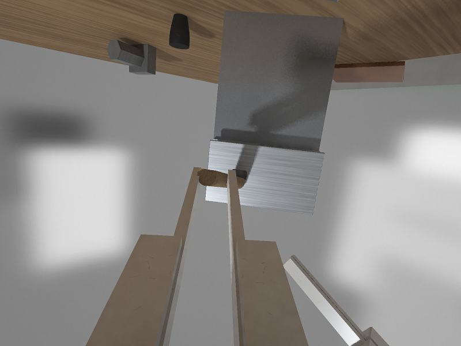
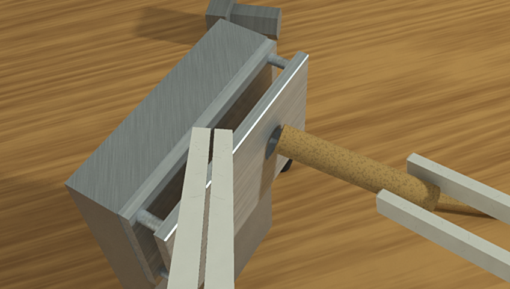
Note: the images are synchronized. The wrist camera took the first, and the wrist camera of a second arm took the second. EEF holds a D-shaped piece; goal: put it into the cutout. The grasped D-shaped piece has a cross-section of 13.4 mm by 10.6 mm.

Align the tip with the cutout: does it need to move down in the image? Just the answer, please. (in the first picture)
No

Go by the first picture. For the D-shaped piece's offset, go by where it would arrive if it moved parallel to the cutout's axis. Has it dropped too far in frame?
Yes

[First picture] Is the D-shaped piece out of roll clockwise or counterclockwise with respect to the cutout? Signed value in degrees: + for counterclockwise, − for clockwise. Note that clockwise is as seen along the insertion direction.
0

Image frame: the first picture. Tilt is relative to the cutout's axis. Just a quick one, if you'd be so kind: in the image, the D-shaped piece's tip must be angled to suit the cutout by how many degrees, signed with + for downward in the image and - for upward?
-17°

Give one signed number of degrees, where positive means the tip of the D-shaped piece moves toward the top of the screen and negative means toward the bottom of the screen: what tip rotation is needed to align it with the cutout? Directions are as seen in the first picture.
17

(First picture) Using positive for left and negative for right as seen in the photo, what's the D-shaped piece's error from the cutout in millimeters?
+0.8 mm

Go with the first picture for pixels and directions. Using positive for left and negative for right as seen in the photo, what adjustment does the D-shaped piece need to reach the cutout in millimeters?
-0.8 mm
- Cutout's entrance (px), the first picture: (238, 174)
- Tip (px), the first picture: (237, 181)
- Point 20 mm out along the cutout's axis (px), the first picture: (237, 179)
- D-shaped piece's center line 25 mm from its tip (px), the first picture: (229, 180)
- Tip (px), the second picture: (279, 137)
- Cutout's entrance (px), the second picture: (274, 144)
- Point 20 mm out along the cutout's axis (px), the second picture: (313, 162)
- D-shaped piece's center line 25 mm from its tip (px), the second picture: (331, 159)
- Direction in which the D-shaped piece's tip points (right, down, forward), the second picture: [-0.93, -0.38, 0.00]
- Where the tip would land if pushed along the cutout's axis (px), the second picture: (274, 135)
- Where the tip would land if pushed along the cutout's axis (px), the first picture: (238, 181)
